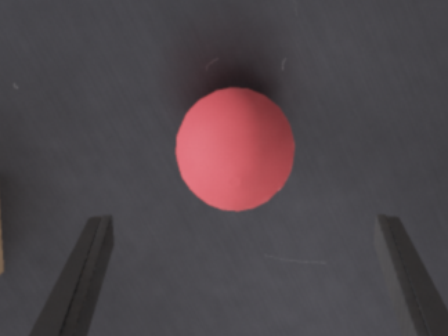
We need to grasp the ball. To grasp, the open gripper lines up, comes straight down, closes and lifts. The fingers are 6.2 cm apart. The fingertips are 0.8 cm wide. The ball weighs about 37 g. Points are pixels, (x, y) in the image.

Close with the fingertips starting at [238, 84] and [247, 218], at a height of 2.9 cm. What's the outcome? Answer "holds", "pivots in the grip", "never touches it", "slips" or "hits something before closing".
holds
